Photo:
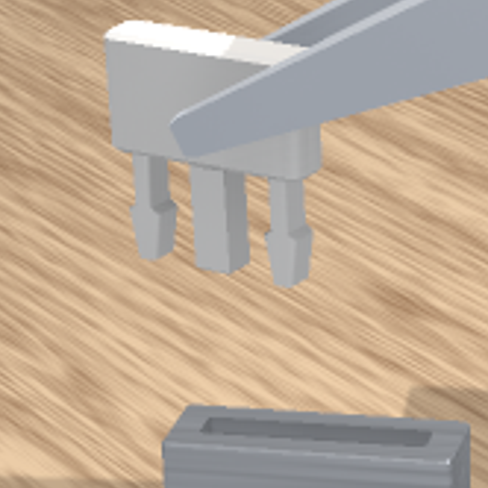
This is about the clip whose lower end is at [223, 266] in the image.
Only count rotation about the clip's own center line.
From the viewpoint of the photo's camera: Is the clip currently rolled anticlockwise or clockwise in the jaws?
clockwise

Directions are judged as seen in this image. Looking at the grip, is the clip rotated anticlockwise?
no

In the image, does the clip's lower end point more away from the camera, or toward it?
away
